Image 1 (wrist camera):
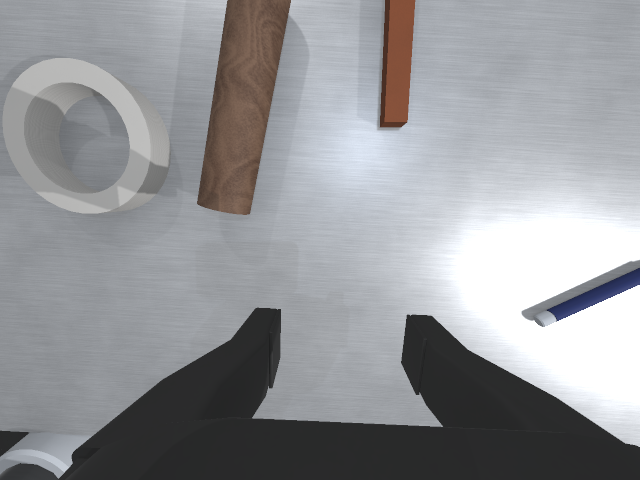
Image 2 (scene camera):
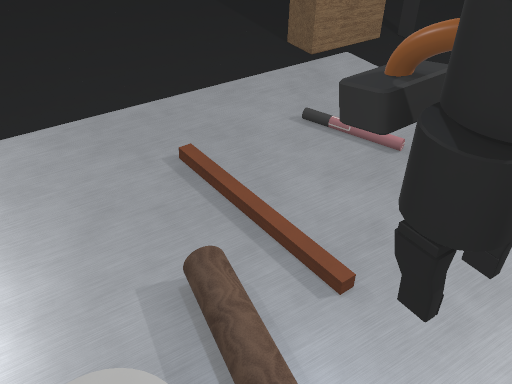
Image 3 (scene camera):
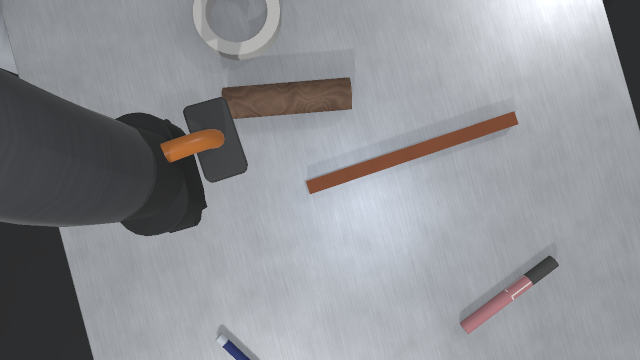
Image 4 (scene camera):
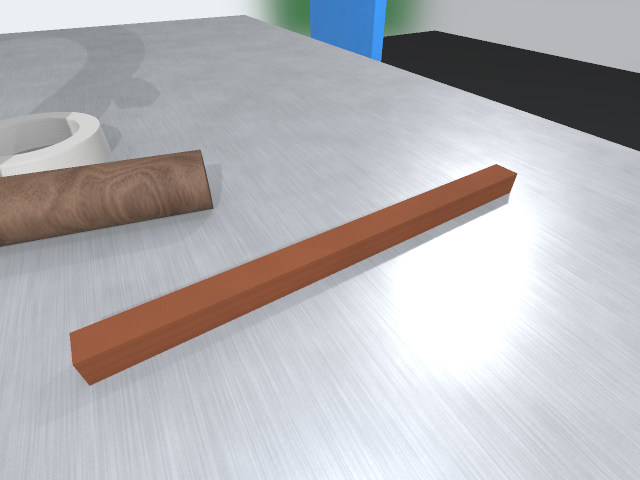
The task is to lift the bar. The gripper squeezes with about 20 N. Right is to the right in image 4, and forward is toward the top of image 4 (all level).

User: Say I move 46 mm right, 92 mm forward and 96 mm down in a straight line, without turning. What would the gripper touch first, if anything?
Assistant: The rod
